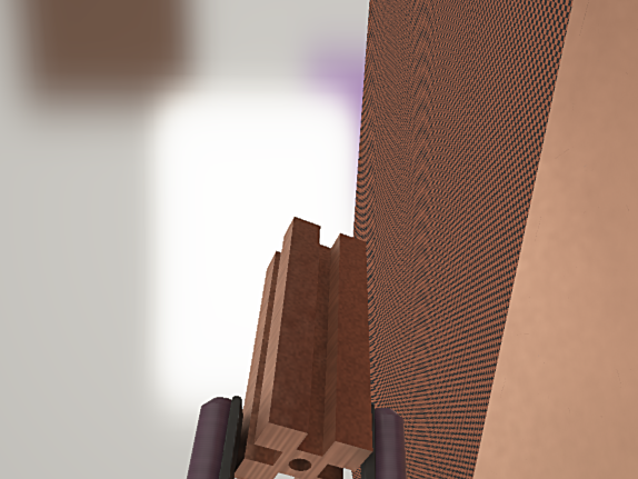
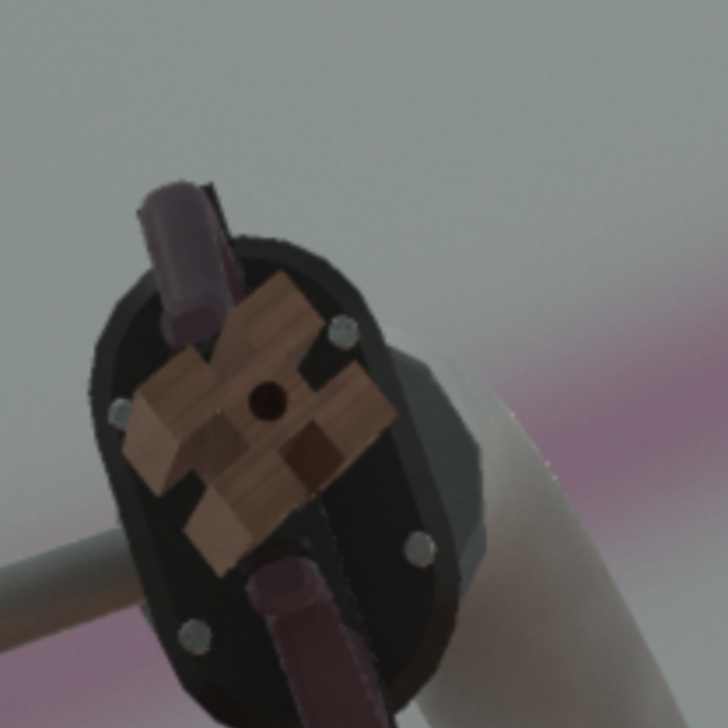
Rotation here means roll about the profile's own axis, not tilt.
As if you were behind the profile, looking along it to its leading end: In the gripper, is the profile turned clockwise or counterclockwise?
Clockwise
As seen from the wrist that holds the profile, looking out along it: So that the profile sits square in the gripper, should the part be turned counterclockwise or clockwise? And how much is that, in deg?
Counterclockwise, 20°
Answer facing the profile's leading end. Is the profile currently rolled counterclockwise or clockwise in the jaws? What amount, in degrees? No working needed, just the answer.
Counterclockwise, 20°
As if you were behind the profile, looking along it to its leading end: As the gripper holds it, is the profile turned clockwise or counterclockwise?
Clockwise
